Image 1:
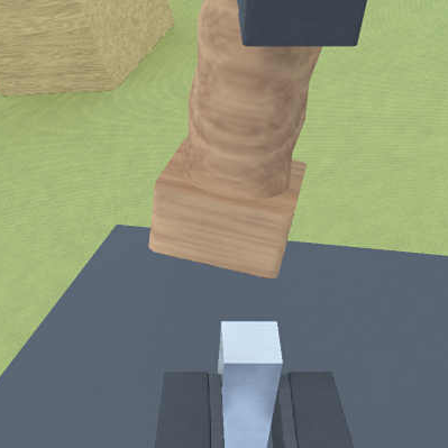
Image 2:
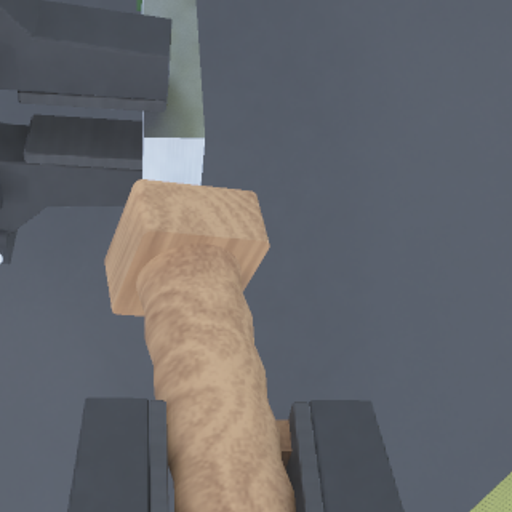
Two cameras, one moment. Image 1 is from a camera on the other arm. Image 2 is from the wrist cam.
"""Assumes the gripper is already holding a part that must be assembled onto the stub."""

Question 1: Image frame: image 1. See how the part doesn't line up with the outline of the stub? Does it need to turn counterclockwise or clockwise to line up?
counterclockwise

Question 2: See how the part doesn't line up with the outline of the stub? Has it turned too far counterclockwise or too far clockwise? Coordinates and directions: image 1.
clockwise

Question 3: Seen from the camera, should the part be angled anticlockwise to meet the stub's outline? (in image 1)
Yes

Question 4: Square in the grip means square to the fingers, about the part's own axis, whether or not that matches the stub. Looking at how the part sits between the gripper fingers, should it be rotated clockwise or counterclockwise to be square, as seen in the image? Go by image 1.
Counterclockwise

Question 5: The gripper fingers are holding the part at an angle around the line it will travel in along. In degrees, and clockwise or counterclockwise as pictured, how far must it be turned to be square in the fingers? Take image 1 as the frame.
15 degrees, counterclockwise

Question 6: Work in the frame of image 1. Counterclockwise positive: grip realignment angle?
+15°

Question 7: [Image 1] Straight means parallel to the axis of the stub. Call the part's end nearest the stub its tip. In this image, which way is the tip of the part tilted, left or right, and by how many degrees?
Left, 5 degrees

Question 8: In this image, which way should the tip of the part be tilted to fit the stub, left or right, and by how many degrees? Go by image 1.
Right, 5 degrees

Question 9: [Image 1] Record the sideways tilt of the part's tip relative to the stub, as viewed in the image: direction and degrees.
Left, 5°

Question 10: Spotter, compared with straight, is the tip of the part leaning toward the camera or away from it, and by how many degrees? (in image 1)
Toward the camera, 9°

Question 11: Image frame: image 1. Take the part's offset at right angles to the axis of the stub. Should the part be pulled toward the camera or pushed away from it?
pushed

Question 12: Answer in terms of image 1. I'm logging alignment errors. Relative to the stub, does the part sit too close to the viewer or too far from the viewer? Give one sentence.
It sits too close to the viewer.

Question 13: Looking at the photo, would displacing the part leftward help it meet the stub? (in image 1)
No

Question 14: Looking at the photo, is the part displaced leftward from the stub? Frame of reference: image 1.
Yes

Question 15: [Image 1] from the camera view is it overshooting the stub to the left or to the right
to the left
